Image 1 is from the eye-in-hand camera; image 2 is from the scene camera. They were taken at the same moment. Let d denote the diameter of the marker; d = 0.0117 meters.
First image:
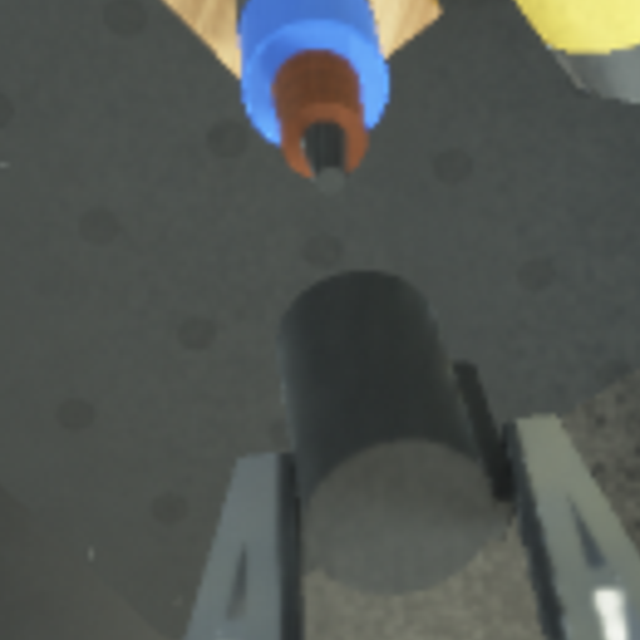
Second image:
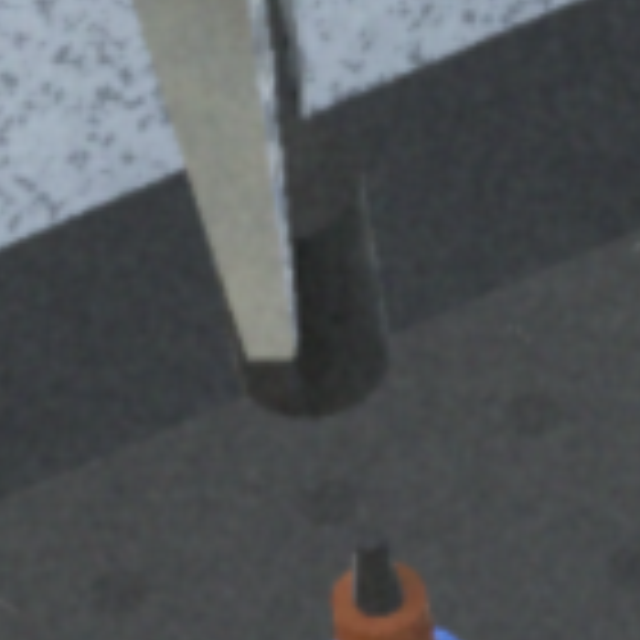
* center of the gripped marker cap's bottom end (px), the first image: [357, 339]
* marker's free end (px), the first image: [330, 180]
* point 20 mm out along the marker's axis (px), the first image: [344, 266]
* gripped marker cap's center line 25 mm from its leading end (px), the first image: [393, 490]
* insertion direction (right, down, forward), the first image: [-0.12, -0.45, 0.88]
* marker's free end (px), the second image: [369, 538]
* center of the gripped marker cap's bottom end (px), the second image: [312, 358]
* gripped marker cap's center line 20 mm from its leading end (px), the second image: [290, 236]
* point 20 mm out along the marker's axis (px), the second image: [349, 419]
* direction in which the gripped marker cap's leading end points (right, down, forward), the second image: [0.05, 0.53, 0.85]
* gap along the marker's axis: 30.3 mm
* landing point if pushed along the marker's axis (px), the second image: [344, 539]
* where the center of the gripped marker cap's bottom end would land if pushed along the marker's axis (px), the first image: [335, 200]

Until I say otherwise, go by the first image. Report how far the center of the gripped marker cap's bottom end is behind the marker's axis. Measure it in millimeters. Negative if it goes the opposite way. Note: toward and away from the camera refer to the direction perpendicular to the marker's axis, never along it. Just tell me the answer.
2.7
